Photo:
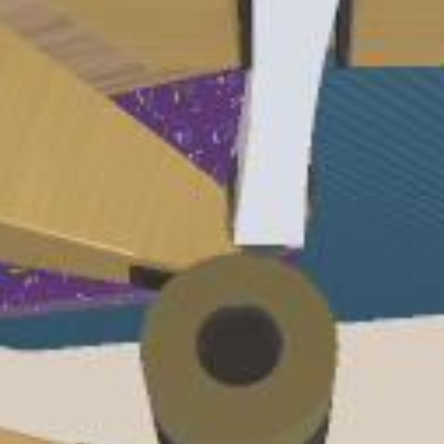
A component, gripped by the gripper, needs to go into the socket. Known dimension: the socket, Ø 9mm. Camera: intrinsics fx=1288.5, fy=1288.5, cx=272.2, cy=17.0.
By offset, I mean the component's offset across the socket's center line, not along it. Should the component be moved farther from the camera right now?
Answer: No
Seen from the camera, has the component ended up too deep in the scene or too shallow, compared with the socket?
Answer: Too deep
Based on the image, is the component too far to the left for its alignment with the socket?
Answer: No
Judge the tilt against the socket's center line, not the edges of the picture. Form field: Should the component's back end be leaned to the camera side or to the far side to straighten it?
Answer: The back end should be leaned 4° to the far side.
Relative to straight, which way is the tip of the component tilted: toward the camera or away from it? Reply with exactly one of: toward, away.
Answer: away
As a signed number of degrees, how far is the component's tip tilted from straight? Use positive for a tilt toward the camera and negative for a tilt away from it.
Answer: -4°
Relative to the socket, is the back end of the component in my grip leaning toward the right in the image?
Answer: Yes
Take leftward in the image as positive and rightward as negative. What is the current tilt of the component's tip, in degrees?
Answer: 2°
